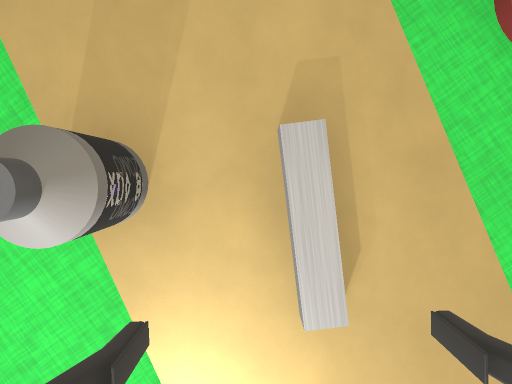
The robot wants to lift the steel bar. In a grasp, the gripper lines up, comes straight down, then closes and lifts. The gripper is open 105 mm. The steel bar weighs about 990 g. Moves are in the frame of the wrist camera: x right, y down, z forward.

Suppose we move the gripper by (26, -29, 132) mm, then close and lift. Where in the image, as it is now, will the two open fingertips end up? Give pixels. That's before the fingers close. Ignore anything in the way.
(237, 225) and (383, 220)

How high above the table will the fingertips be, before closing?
12 mm

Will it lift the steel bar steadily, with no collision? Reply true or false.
true
